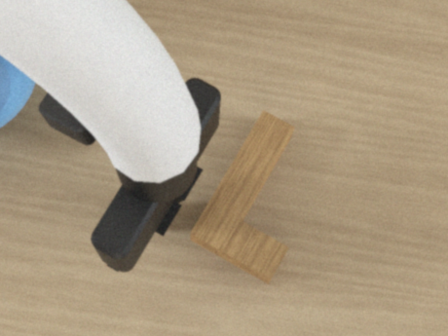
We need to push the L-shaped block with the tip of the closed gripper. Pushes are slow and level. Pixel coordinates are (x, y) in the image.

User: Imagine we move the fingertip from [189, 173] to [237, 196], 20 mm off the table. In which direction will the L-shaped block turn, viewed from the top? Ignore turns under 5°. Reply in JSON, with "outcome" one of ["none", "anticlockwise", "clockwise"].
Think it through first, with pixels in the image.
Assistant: In the image, it goes mostly right.
The center of mass is at [245, 202].
The push's line passes through the center of mass.
Pushing right, through the center of mass, slides it with almost no turn.
Answer: {"outcome": "none"}
